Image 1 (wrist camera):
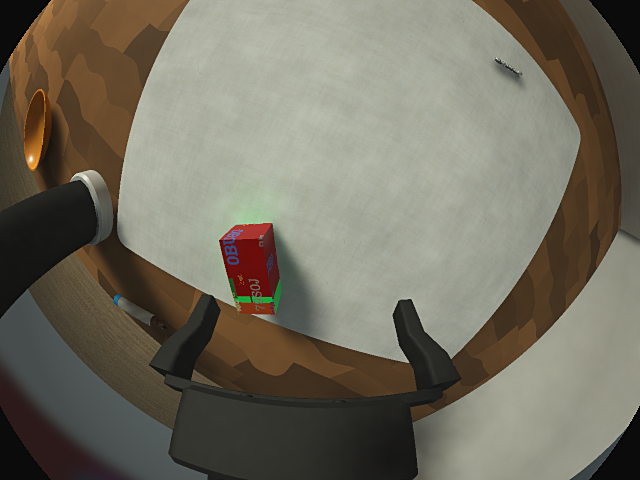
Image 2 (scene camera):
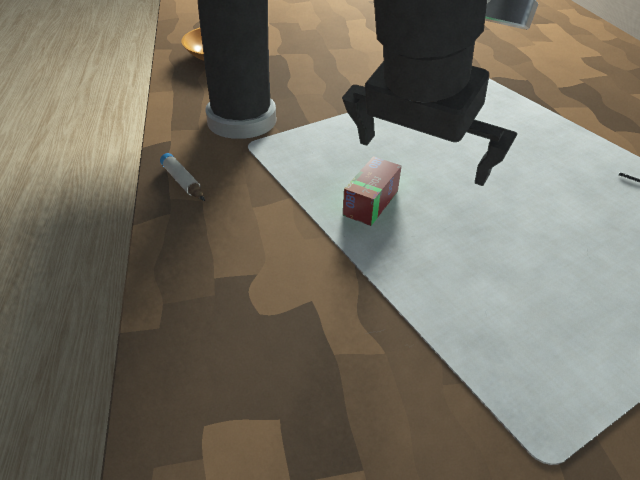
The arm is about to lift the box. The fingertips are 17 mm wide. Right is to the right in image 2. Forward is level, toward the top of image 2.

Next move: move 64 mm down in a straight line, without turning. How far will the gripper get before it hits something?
About 34 mm
